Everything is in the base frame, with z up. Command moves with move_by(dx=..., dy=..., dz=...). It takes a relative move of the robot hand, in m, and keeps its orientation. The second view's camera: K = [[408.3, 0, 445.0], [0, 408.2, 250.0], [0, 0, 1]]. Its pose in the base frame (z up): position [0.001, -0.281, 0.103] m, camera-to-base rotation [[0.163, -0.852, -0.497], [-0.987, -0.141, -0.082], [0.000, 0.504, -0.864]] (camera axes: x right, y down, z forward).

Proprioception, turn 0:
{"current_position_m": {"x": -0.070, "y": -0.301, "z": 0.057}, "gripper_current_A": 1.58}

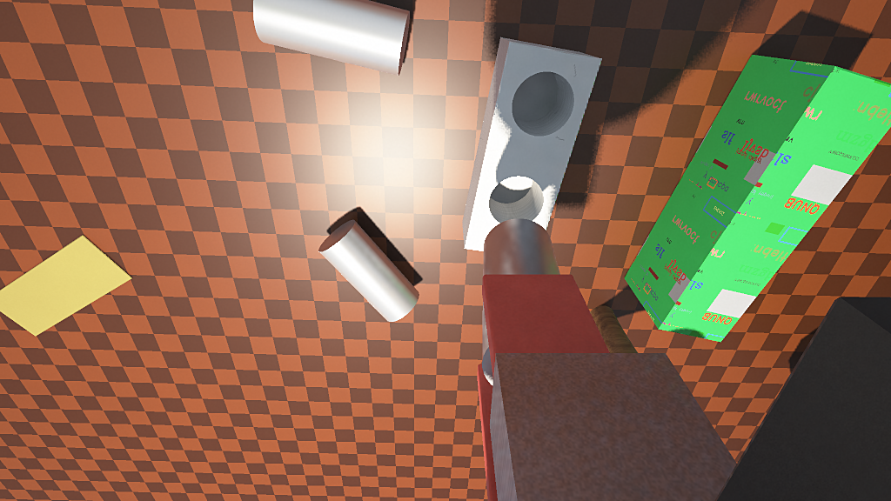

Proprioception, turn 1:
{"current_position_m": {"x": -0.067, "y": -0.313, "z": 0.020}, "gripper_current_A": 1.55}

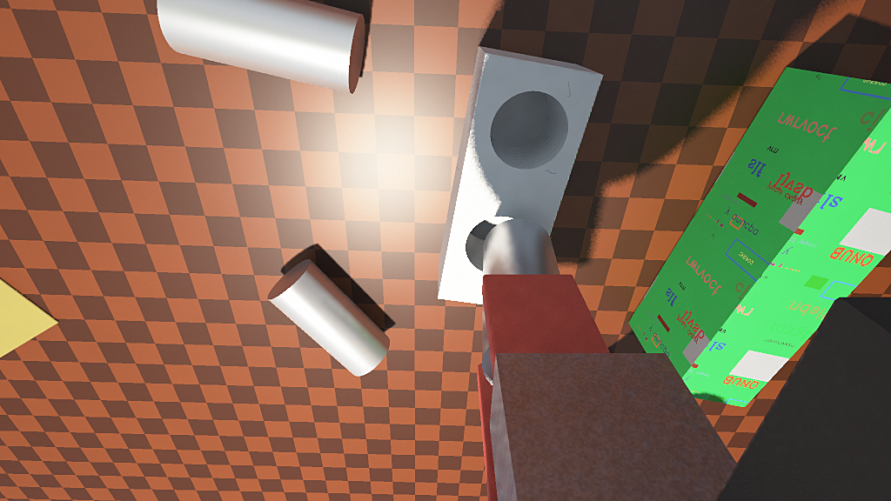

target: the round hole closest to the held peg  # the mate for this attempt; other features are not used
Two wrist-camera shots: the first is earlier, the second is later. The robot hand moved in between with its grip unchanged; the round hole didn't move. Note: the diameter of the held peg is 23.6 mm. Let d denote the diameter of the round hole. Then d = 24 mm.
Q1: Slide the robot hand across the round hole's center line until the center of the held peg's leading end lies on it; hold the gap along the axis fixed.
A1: move_by(dx=-0.002, dy=0.006, dz=0.000)

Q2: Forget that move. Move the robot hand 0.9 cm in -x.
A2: move_by(dx=-0.009, dy=0.000, dz=0.000)
